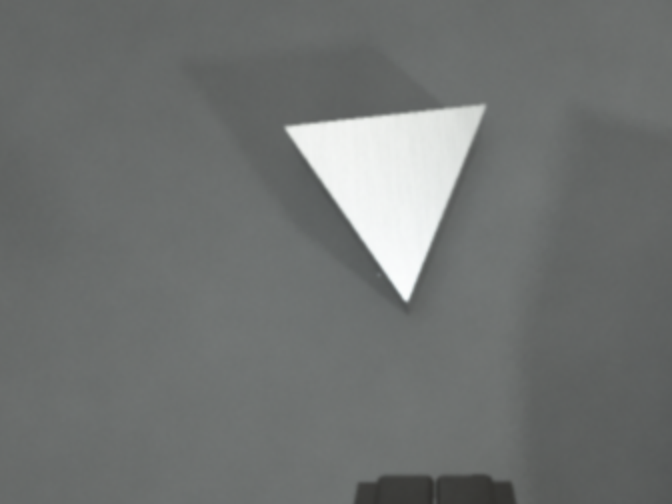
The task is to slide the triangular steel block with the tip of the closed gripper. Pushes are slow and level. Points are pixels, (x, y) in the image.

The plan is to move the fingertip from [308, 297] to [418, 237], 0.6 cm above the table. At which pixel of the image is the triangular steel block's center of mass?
[394, 189]

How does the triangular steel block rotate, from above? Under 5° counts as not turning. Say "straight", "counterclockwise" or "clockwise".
counterclockwise
